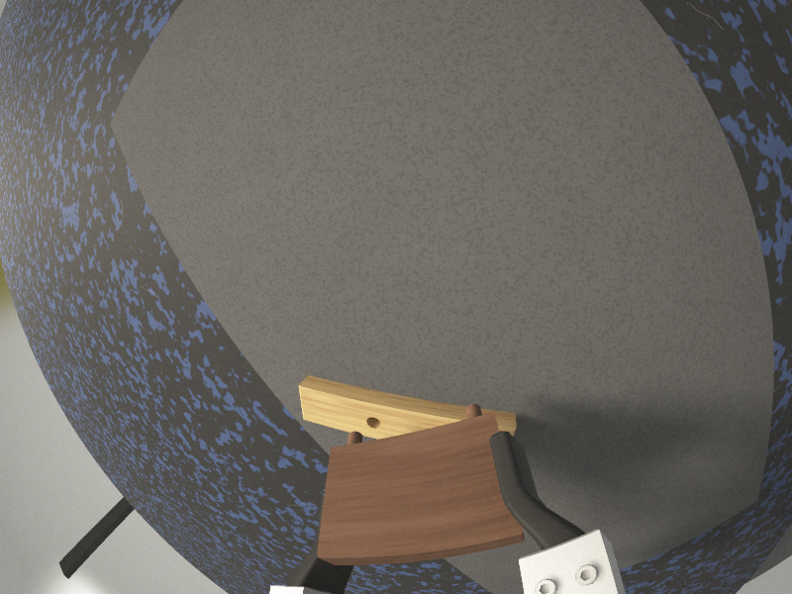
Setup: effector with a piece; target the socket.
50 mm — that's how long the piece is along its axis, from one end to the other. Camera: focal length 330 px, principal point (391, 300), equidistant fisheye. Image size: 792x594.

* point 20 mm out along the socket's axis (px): (416, 469)
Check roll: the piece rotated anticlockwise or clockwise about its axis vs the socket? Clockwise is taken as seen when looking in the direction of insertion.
anticlockwise
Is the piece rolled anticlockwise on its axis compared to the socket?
yes
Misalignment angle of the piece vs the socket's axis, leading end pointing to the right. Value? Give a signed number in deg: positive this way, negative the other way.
-17
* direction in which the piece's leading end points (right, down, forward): [0.00, -0.53, 0.85]
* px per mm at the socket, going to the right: 2.4
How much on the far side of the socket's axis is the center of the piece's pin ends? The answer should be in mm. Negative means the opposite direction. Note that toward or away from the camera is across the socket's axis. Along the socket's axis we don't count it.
-12
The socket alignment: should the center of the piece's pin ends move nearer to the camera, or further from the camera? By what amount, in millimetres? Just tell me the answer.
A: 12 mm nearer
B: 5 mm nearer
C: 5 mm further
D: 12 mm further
D
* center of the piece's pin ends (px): (412, 422)
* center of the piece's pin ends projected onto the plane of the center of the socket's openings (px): (417, 408)
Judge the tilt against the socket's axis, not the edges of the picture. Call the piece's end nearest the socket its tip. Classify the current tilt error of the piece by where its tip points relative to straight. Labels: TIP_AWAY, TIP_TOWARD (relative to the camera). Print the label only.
TIP_TOWARD
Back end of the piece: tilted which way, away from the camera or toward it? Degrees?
Away from the camera, 9°
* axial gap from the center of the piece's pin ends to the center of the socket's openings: 9 mm
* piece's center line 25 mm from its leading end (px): (415, 483)
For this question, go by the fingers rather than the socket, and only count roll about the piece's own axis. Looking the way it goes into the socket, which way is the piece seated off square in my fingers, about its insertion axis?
Clockwise
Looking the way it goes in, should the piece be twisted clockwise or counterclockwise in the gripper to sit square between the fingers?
It should be twisted counterclockwise in the gripper.
